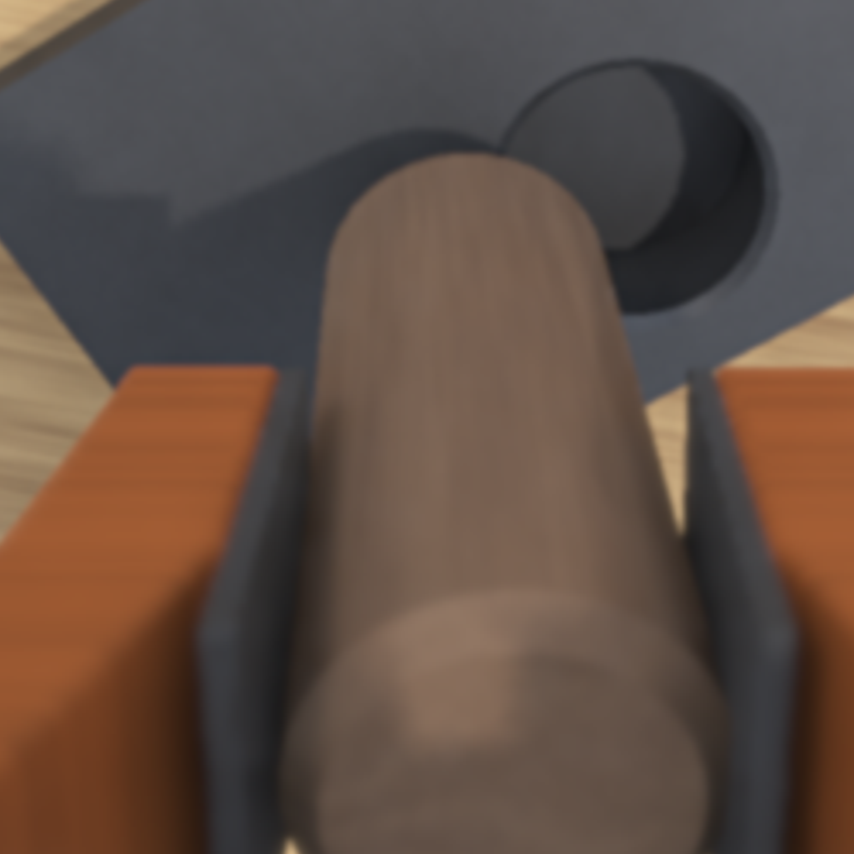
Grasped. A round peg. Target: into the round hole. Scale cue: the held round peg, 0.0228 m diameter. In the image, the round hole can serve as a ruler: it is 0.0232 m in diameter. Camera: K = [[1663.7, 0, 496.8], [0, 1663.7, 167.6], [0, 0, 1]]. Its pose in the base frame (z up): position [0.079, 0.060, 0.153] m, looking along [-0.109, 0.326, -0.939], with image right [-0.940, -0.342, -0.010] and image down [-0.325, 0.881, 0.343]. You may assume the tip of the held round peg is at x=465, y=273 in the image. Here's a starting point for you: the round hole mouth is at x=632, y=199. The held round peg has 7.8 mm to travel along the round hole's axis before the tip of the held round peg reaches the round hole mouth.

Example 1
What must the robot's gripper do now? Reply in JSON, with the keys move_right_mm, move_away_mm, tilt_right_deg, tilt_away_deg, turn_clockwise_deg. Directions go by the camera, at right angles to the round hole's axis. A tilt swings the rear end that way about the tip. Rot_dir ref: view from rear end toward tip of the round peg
{"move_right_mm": 14.5, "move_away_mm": -2.8, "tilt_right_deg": -4, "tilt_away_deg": -1, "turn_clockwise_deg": 0}
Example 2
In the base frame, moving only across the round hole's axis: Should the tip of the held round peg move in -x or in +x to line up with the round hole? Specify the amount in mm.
-x, 12 mm
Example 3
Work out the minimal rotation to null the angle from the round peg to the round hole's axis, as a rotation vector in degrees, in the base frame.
[0, 4, 0]
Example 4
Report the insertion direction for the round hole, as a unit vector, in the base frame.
[0.00, 0.00, -1.00]
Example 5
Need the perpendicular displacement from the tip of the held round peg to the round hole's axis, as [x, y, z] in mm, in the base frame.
[-12.1, -8.3, 0.0]
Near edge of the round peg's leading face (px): x=457, y=168
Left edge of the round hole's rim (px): x=498, y=206
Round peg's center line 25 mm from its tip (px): x=479, y=426
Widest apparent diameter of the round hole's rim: 269 px
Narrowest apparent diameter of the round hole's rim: 248 px
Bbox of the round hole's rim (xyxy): [499, 71, 766, 320]
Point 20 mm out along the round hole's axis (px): x=650, y=295
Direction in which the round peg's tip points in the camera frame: [-0.06, -0.36, 0.93]
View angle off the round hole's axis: 21.5°
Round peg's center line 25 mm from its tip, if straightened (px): x=455, y=420
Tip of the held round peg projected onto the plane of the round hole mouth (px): x=467, y=238
